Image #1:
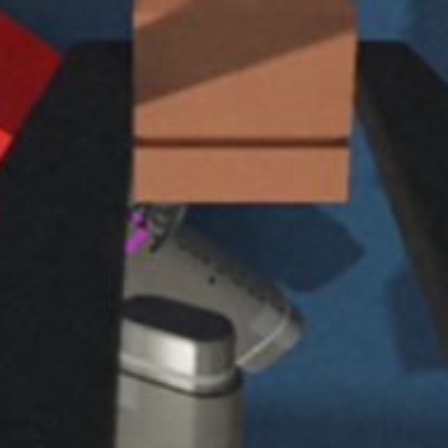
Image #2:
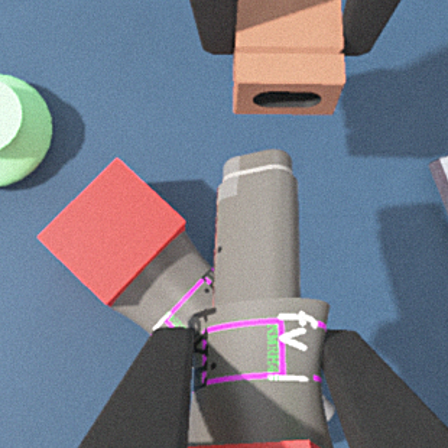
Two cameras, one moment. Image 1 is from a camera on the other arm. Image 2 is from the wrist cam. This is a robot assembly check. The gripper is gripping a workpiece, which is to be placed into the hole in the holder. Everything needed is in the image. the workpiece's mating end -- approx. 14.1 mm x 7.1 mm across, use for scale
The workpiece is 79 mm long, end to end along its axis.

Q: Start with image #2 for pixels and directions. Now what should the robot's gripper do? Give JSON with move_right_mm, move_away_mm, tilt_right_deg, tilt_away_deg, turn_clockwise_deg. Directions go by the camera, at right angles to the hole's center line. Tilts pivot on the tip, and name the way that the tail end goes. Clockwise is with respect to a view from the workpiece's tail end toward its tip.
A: {"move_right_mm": 6.2, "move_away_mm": 5.8, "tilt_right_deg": 1, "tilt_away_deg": 12, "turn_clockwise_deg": 26}
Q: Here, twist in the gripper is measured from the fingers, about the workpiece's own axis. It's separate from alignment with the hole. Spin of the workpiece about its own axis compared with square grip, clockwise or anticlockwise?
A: Anticlockwise
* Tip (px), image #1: (175, 317)
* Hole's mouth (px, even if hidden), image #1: (236, 162)
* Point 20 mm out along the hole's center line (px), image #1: (232, 310)
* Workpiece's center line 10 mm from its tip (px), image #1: (172, 401)
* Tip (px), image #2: (257, 162)
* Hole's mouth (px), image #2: (286, 99)
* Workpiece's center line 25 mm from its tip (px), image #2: (256, 278)
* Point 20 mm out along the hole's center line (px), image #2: (289, 188)
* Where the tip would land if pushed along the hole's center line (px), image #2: (256, 88)
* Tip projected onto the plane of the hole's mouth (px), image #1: (175, 190)
